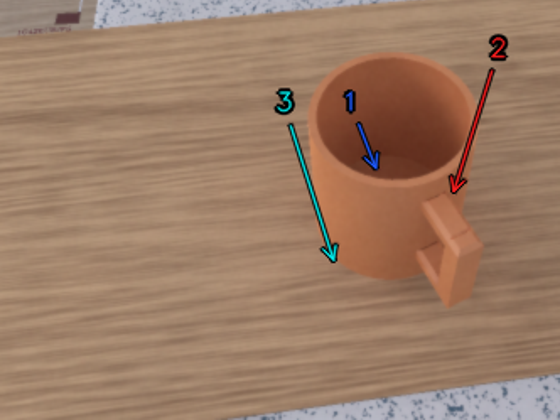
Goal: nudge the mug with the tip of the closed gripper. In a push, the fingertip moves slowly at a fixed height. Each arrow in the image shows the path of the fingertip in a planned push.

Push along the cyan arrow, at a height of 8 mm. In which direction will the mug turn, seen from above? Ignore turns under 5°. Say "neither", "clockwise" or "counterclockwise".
counterclockwise
